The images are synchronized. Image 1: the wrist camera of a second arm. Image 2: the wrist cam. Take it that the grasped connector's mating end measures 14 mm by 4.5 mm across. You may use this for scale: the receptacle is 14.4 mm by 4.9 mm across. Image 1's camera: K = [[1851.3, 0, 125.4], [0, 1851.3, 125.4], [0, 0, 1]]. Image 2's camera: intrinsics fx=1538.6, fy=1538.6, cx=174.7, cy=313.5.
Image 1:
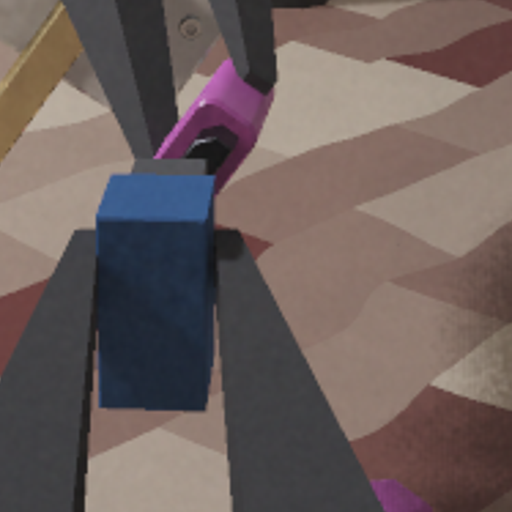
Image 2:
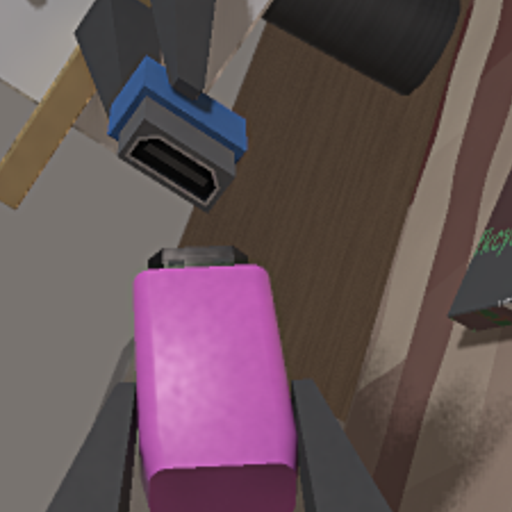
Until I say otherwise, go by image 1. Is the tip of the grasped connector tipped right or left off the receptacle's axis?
left
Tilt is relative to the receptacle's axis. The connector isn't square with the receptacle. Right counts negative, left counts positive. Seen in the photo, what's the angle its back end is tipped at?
-3°
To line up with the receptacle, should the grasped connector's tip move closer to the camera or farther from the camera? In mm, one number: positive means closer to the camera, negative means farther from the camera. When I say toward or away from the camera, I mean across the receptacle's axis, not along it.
+3.8
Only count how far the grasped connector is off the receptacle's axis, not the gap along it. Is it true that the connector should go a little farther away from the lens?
No
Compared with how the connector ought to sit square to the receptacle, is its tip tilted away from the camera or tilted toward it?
Toward it
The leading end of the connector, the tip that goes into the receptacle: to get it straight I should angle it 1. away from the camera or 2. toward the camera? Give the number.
1
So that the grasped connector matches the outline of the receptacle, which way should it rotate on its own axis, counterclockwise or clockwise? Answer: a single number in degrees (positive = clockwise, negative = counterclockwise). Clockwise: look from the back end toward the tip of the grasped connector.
+36
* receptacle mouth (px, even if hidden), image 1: [171, 233]
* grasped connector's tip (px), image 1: [186, 182]
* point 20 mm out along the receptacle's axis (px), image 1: [184, 177]
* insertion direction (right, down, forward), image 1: [-0.11, 0.28, -0.95]
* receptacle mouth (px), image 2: [176, 166]
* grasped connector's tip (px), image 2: [197, 259]
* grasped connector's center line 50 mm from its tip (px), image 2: [222, 489]
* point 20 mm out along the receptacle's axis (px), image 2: [174, 220]
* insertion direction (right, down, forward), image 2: [0.02, -0.48, 0.88]
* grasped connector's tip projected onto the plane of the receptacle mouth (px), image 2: [198, 176]
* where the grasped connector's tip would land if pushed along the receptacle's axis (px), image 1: [166, 265]
